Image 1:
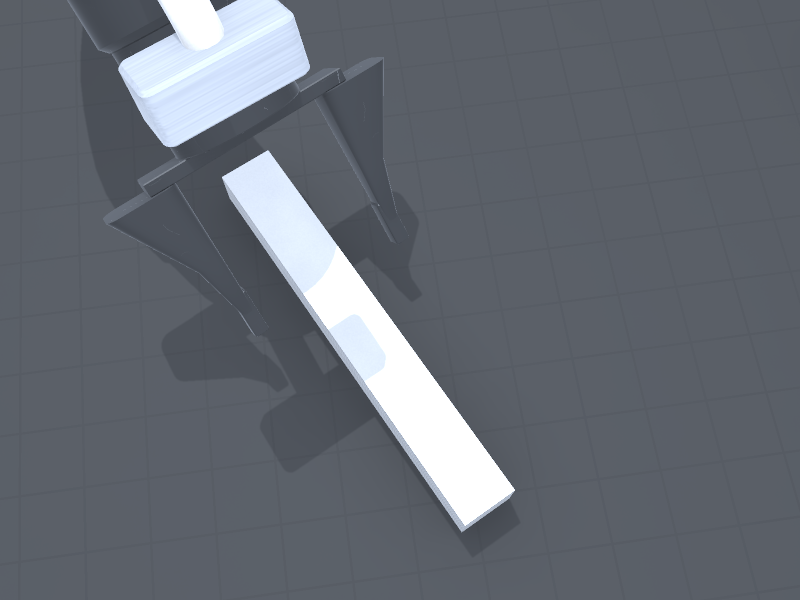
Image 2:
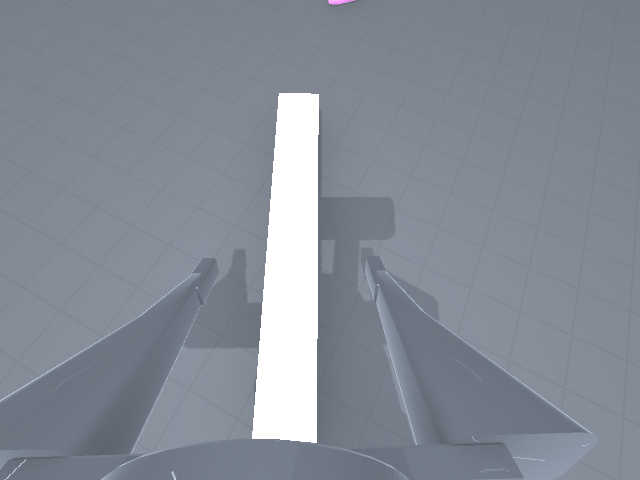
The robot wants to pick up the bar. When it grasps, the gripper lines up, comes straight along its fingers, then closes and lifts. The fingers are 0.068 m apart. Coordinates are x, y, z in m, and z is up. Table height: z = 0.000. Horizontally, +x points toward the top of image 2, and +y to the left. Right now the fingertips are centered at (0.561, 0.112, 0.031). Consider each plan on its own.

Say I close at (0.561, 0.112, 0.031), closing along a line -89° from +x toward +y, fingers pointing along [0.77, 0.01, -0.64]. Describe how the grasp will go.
The fingers miss it, and close on air.

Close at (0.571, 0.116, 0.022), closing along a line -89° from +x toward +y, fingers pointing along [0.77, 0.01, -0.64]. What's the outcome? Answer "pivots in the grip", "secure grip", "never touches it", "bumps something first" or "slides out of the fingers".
secure grip

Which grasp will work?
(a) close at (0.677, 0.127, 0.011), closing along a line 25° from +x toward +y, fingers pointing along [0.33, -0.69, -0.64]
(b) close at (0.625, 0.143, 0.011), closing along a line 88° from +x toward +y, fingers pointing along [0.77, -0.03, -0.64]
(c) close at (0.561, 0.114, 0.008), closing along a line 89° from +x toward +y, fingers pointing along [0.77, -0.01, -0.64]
(c)

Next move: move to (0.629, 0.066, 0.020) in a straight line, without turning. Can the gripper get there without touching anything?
No.

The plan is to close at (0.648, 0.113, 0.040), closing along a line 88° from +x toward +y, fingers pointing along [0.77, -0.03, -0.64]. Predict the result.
The fingers miss it, and close on air.

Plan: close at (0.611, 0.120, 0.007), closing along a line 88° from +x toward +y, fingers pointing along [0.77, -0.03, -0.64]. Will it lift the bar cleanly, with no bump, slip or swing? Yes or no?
Yes

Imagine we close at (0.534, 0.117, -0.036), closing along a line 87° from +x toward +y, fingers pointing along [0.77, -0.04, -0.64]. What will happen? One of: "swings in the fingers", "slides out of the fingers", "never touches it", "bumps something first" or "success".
bumps something first
